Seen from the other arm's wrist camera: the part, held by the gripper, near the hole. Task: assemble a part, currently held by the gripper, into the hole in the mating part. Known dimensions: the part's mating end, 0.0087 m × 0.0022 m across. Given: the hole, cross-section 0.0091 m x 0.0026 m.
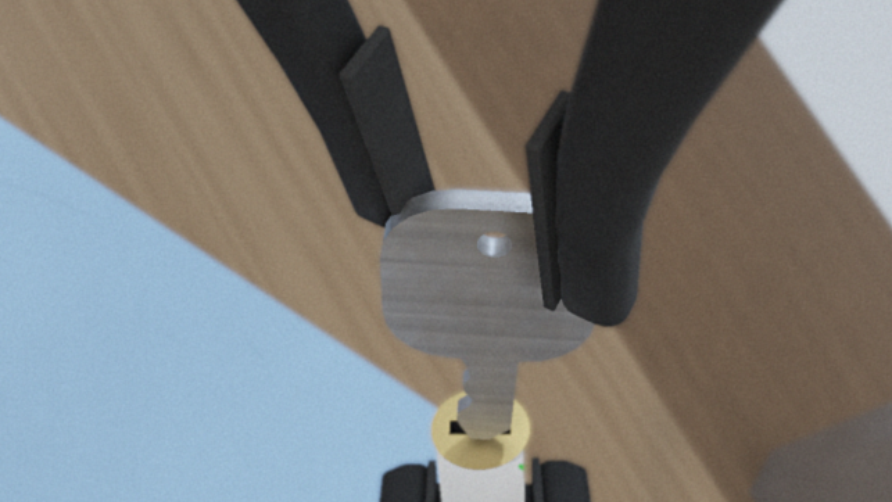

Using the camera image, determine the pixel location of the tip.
(479, 432)

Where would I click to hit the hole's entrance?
(480, 427)

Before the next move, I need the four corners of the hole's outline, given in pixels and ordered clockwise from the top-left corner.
(449, 420), (511, 420), (511, 435), (448, 435)

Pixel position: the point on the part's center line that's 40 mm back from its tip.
(494, 234)

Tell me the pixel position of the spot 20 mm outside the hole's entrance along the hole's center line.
(474, 332)

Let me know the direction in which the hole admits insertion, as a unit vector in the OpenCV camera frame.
[0.04, 0.79, 0.61]

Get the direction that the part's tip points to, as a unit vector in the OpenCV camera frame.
[-0.04, 0.74, 0.67]

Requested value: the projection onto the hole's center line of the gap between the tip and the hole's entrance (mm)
0.9 mm

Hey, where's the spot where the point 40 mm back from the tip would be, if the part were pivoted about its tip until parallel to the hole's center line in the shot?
(467, 217)

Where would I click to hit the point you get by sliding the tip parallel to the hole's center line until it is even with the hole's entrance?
(480, 436)

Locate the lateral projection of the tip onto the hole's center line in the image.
(480, 423)

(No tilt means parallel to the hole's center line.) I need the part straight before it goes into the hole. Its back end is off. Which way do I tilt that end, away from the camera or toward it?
Away from the camera.

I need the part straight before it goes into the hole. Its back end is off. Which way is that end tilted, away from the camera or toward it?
Toward the camera.

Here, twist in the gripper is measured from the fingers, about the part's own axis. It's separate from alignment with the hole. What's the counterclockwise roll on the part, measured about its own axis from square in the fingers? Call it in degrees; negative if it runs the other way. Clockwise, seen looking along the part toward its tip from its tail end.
28

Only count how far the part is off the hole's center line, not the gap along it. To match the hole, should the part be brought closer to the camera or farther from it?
Farther

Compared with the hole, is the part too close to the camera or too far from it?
Too close

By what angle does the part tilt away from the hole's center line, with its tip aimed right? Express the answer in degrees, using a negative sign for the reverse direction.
-4

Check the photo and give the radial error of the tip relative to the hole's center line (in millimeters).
1.6 mm
